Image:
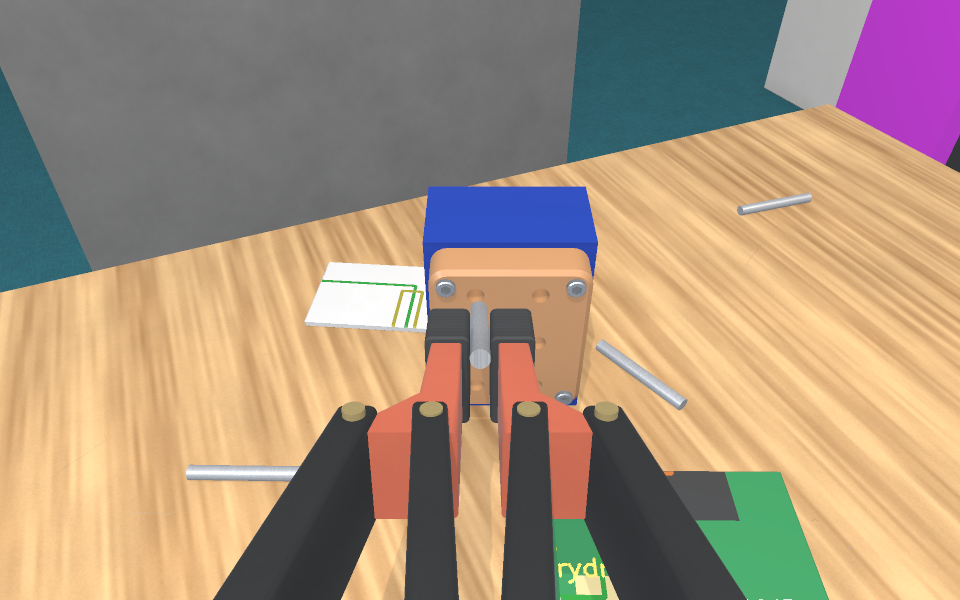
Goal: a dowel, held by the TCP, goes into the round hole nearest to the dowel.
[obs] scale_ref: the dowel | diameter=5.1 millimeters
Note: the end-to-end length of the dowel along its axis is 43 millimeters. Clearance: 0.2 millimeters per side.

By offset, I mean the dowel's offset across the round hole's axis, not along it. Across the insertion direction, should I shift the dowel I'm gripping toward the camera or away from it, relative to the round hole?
I should shift it away from the camera.

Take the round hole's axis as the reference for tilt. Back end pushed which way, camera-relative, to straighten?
Away from the camera.

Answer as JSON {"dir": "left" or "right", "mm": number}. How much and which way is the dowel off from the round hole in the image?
{"dir": "right", "mm": 1.0}

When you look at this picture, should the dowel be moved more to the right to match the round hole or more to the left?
left

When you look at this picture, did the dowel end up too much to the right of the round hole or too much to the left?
right
